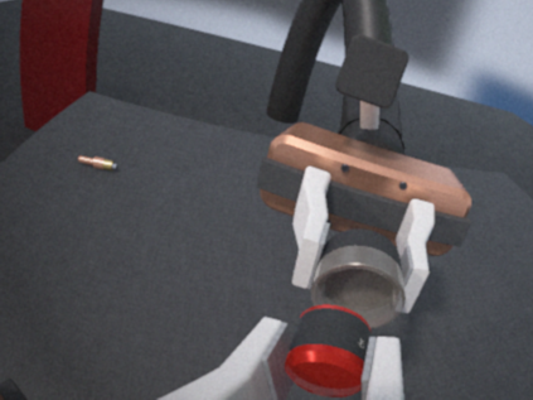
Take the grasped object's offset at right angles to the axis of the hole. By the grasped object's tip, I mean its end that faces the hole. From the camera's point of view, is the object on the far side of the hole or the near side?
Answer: The far side

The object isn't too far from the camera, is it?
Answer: Yes, it is.

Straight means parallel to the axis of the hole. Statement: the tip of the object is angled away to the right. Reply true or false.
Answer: true

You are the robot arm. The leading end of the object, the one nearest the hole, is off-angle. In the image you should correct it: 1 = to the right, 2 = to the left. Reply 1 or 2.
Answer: 2

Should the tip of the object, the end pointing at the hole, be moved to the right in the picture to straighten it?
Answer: No

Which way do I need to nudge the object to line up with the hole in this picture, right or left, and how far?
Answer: Right, 6.5 mm

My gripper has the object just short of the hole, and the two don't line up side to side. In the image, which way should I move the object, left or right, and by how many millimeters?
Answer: Right, 6.5 mm

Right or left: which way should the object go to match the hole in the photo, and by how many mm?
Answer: Right, 6.5 mm
